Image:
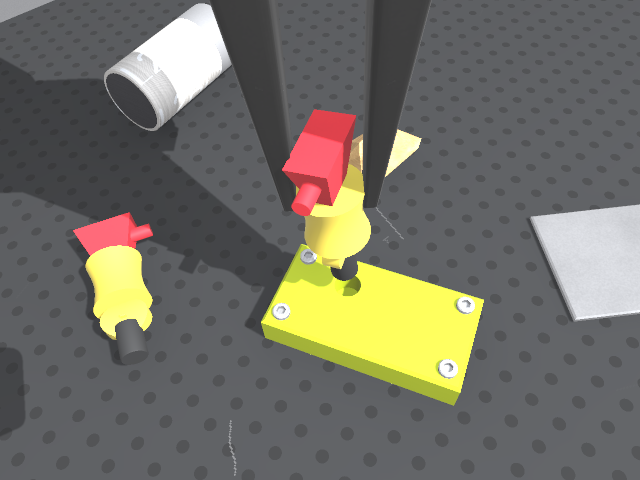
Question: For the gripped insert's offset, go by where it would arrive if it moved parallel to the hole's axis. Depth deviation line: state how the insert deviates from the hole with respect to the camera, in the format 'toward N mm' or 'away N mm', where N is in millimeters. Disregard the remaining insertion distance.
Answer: toward 1.5 mm
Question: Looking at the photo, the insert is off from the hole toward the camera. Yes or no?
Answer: Yes
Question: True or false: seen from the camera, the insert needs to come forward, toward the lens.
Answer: False
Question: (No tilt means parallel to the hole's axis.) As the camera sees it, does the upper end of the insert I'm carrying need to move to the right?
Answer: Yes
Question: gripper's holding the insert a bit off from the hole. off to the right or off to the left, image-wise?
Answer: to the left
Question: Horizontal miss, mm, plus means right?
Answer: -1.0 mm
